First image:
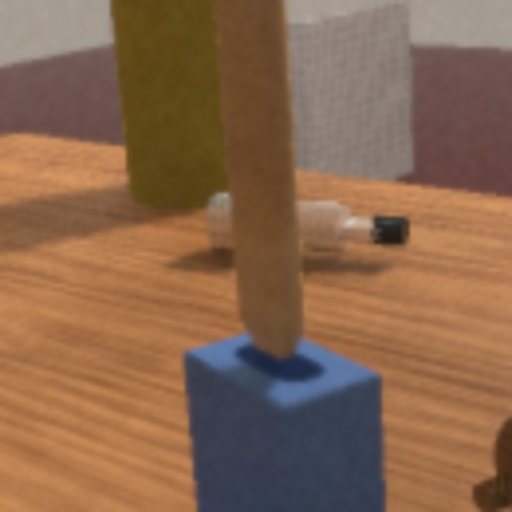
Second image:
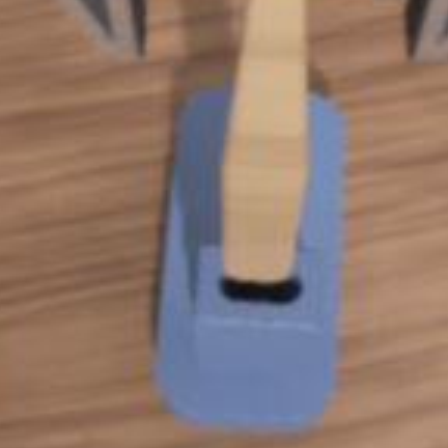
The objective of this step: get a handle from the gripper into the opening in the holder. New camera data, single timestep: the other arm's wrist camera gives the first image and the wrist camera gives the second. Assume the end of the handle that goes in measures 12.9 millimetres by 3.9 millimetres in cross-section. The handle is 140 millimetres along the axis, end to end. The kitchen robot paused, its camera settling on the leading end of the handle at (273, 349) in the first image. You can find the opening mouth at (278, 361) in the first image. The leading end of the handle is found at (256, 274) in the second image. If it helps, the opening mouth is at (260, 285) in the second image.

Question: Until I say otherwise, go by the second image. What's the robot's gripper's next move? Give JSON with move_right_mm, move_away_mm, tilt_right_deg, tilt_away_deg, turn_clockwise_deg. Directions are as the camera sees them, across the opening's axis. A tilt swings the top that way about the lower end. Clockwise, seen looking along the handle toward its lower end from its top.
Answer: {"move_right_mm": 1.0, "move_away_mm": -1.3, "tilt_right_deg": 0, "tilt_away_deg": 0, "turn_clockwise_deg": 0}
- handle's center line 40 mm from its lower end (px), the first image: (252, 51)
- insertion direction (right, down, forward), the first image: [0.07, 0.95, 0.31]
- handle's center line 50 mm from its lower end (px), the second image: (264, 169)
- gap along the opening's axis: 2 mm
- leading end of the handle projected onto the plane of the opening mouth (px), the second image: (256, 278)
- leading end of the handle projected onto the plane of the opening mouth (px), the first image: (274, 365)
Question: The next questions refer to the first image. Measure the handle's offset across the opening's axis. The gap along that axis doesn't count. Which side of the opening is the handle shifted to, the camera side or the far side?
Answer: The camera side, 2 mm.
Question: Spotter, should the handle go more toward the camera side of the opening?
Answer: No
